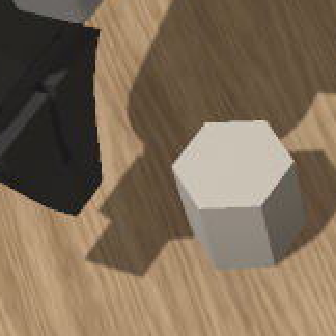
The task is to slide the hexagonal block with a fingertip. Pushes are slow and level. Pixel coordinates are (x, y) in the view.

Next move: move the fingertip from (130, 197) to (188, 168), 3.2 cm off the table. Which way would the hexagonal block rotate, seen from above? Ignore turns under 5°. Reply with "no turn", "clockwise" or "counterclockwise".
clockwise
